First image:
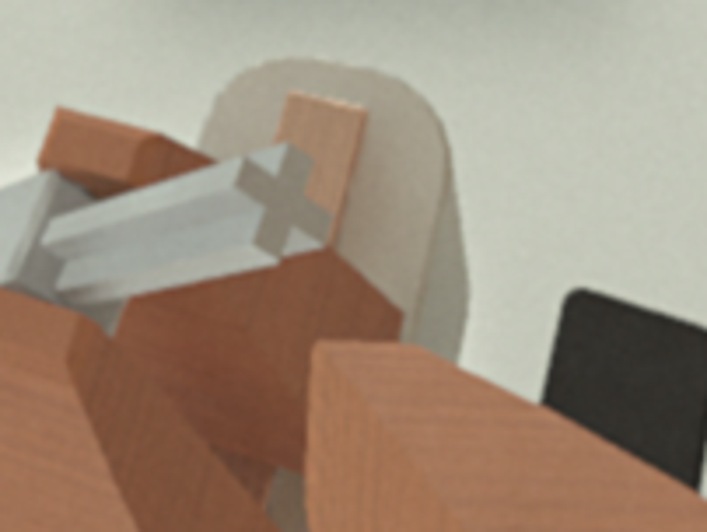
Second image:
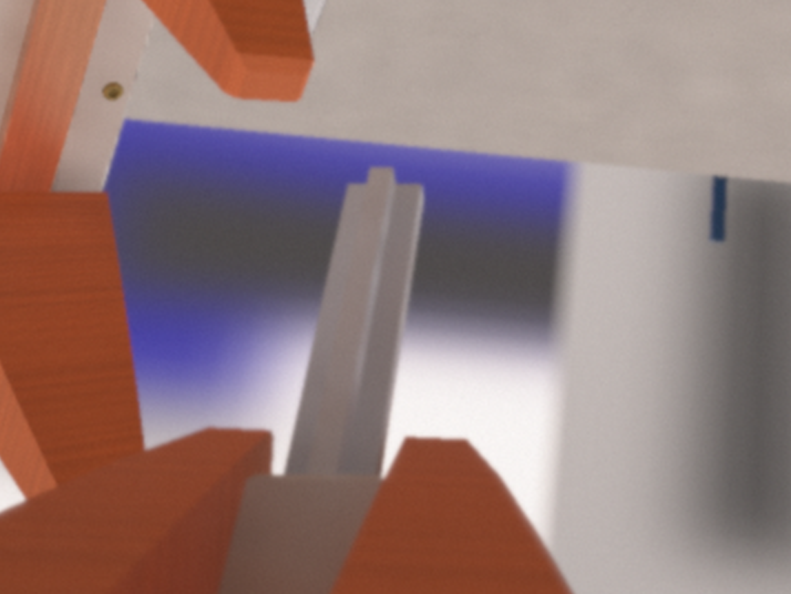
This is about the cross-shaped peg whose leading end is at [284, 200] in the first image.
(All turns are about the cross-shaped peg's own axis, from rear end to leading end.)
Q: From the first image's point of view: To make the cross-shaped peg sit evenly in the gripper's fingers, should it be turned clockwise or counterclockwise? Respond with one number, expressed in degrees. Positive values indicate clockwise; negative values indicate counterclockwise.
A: -4
